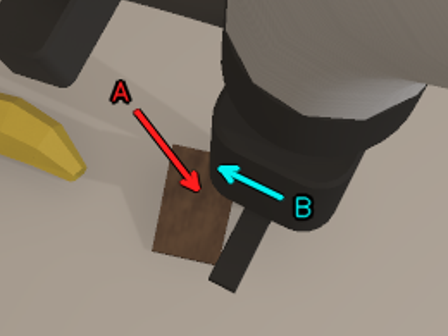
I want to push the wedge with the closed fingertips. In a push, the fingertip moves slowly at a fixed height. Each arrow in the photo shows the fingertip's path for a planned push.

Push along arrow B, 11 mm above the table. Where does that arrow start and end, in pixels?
From (280, 197) to (221, 168)

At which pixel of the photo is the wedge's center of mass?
(198, 195)

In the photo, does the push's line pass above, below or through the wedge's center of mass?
Above it

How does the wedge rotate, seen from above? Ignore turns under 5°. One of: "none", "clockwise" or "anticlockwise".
anticlockwise
